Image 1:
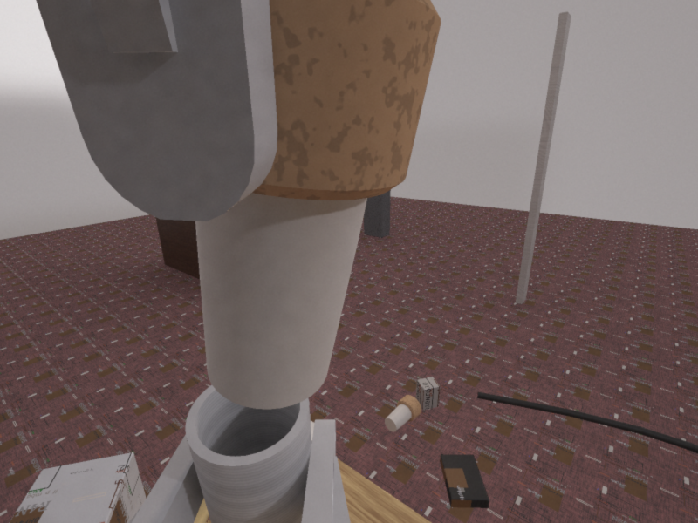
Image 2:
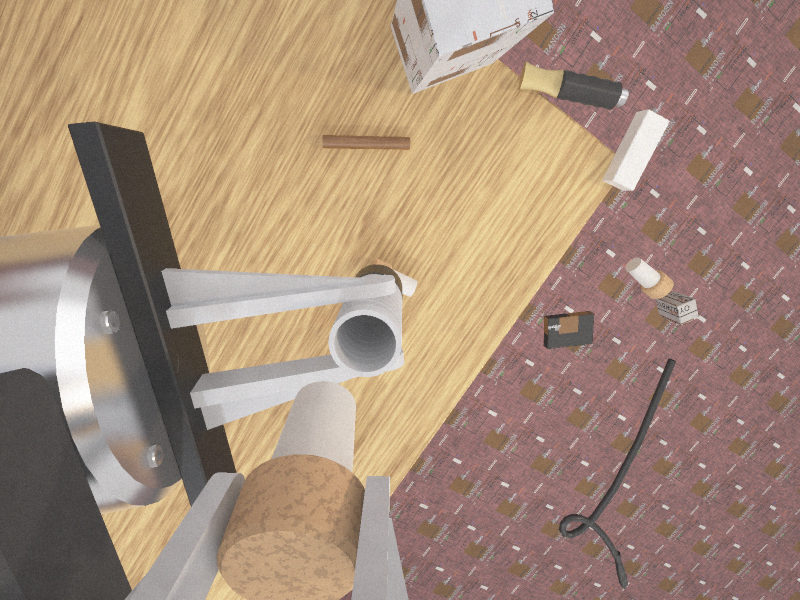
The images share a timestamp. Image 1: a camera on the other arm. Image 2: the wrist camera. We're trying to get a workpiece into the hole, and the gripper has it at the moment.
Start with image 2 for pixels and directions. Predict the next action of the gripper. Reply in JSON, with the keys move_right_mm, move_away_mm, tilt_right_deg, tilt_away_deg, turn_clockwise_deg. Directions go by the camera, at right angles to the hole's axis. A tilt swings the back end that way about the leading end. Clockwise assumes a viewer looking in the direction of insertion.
{"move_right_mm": 5.1, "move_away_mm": -9.0, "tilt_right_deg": -4, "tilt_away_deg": -8, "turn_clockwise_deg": 0}
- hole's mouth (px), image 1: (249, 409)
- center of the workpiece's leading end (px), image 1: (269, 361)
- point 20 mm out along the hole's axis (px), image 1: (231, 301)
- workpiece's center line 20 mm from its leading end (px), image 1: (283, 193)
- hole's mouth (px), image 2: (365, 344)
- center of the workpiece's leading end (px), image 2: (325, 405)
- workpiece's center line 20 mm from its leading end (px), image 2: (308, 482)
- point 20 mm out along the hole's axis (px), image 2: (356, 383)
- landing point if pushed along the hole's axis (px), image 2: (337, 369)
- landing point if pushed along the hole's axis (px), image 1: (282, 458)

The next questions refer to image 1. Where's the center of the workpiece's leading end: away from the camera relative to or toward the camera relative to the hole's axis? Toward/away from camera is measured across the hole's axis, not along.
toward

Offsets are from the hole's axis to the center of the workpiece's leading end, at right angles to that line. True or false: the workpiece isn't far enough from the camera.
True
